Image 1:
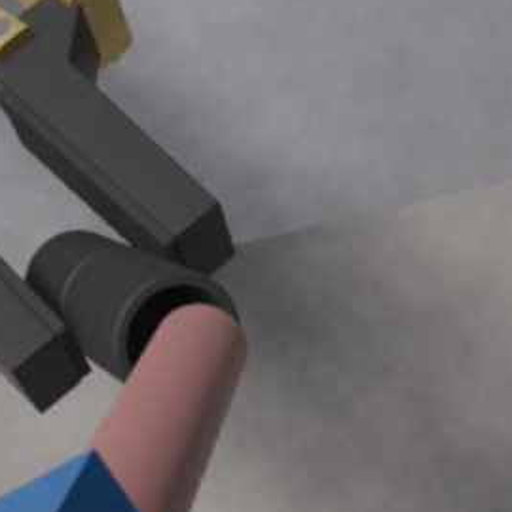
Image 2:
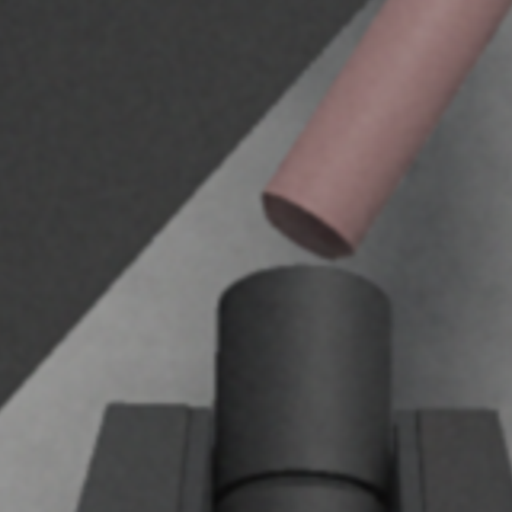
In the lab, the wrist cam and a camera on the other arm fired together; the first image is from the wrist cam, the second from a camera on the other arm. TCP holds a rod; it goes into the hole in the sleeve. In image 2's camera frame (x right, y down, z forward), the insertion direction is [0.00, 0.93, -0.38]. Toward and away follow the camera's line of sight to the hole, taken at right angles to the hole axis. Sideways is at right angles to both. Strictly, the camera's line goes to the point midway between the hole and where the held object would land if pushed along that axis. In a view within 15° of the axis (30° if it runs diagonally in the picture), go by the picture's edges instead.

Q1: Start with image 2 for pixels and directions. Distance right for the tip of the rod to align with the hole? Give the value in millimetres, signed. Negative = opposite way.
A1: 0.5

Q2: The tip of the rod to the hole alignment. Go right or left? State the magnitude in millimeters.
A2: 0.5 mm right

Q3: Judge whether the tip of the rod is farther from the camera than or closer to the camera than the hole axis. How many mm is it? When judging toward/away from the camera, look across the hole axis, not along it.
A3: 0.7 mm closer

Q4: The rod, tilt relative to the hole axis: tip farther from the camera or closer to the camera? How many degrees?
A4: 15° farther

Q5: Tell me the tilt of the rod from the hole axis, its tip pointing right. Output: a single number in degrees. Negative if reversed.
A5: -31
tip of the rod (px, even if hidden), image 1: (202, 345)
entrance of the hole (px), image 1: (178, 339)
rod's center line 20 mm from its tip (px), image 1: (169, 414)
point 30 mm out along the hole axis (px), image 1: (299, 405)
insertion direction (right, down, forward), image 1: [-0.26, -0.20, 0.94]
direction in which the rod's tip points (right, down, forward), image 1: [0.31, -0.33, 0.89]
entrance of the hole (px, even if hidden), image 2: (304, 305)
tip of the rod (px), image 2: (300, 236)
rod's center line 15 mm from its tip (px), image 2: (382, 108)
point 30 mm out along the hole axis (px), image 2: (308, 39)
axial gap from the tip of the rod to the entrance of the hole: 7.0 mm
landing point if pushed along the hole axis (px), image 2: (299, 301)
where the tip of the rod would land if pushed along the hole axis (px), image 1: (178, 332)

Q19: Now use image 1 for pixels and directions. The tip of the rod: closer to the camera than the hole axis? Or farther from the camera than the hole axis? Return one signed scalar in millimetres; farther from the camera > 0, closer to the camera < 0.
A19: -0.5
